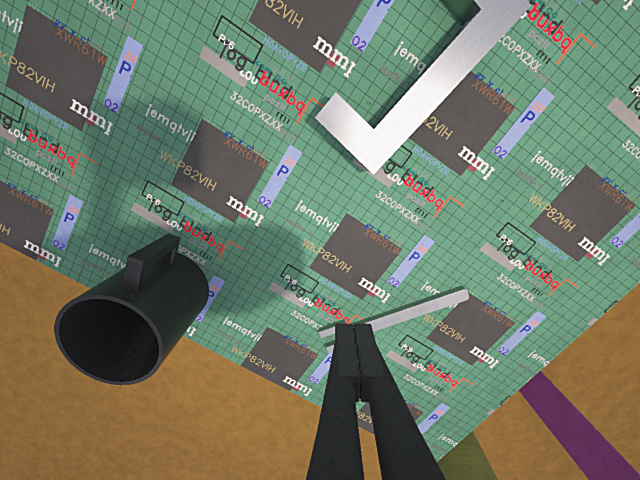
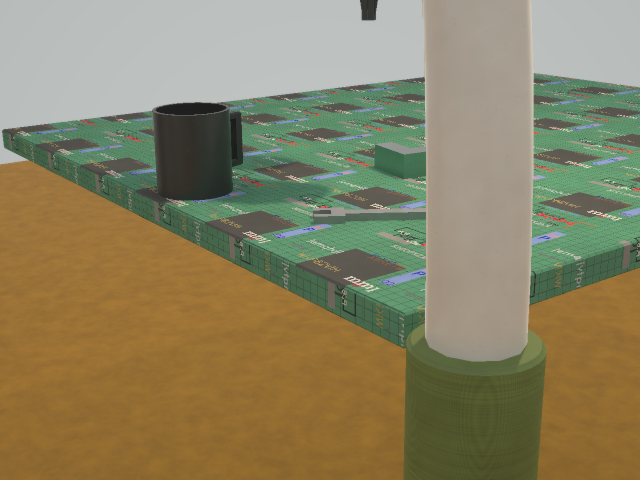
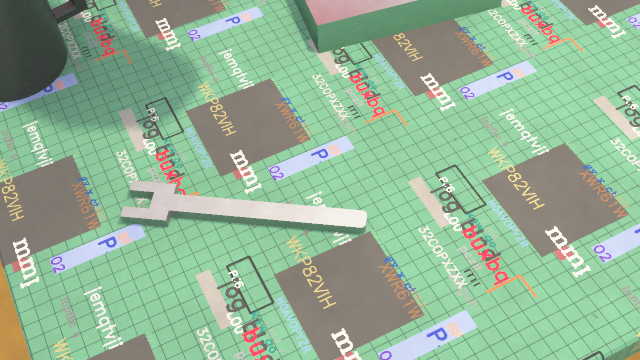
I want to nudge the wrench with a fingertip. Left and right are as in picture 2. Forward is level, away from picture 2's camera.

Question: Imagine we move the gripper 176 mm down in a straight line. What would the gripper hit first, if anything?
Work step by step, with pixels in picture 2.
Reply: Path of the gripper's tip: (368, 20) to (367, 178)
Height above the table: 185 mm to 10 mm
Nothing is in the way.
Answer: Nothing
